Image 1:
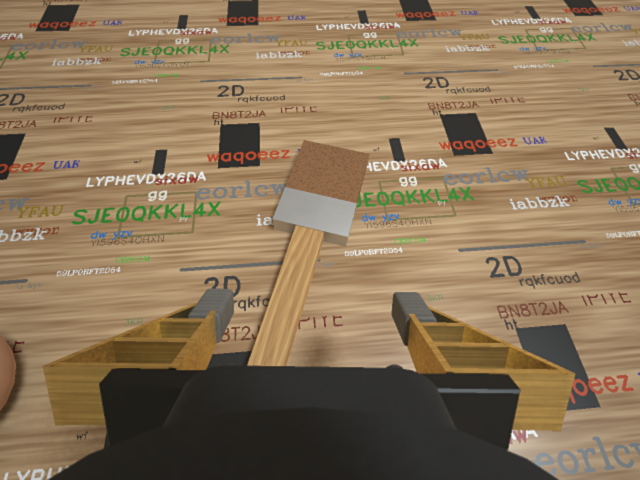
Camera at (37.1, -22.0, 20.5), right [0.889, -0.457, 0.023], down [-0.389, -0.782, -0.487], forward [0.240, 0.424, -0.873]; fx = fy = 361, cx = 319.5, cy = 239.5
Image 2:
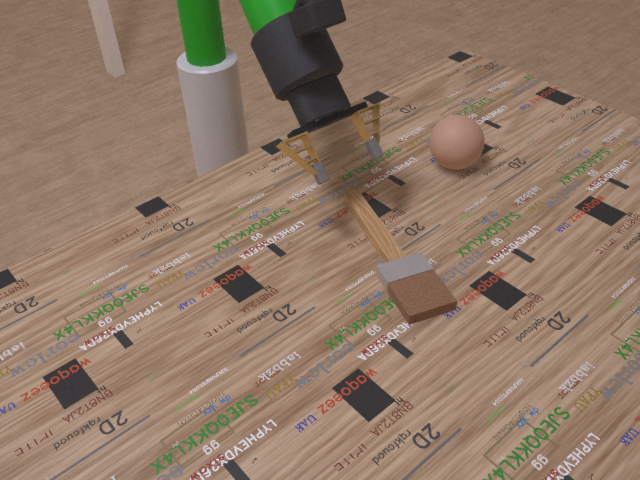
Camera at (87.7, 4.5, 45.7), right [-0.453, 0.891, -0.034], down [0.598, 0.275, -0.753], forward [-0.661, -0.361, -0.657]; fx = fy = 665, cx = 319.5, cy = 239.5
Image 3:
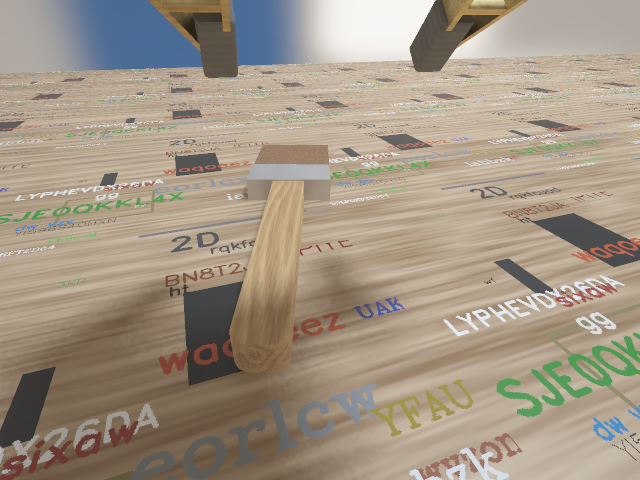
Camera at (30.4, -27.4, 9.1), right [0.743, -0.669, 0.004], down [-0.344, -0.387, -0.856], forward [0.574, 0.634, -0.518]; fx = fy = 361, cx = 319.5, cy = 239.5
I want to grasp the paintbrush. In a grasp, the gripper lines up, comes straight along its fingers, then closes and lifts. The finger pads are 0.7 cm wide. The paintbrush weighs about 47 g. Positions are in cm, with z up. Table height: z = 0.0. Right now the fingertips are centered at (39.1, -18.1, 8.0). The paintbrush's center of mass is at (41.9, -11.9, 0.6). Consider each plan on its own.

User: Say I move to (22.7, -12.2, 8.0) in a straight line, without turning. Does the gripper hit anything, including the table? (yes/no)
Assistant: no

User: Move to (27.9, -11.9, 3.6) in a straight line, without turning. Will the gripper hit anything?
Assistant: Yes.

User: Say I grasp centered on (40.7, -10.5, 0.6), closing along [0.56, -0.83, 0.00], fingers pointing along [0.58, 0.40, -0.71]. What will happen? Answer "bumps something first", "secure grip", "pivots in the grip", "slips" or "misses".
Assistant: bumps something first

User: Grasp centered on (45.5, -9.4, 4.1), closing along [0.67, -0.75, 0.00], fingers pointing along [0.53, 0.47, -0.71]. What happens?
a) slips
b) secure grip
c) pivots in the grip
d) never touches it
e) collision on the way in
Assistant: d

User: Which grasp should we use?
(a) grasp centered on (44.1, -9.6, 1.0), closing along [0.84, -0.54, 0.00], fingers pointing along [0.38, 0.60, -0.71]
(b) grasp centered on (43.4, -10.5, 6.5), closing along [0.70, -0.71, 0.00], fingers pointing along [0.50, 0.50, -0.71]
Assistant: (a)

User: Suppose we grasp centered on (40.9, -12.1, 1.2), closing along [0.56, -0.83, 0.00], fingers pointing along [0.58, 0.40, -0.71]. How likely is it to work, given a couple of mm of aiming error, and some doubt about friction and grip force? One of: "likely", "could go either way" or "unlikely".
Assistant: likely

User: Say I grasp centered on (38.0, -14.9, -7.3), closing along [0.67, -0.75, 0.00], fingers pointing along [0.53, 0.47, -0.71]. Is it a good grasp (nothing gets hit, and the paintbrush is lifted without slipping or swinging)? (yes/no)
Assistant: no

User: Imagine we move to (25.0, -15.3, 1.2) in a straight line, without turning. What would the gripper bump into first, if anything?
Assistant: The ball
